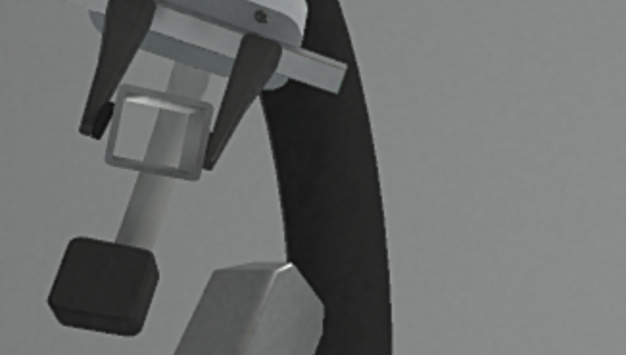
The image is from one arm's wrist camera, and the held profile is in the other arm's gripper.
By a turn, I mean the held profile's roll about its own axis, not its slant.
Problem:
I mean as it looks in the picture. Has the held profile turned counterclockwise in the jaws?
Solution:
Yes
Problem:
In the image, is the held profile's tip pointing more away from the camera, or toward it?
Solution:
Toward
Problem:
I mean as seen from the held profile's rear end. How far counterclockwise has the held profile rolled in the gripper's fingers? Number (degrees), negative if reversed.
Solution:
-6
